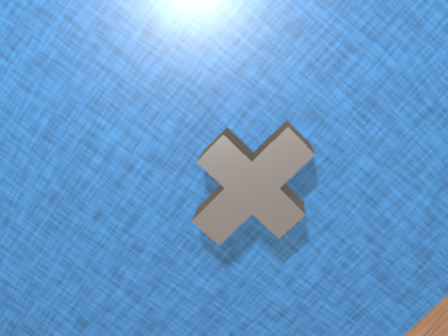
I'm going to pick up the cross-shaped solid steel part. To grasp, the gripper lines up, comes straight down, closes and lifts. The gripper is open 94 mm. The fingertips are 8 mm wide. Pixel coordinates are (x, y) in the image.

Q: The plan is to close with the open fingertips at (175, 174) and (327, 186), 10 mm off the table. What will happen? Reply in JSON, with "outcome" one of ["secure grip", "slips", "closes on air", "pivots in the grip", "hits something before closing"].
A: {"outcome": "secure grip"}
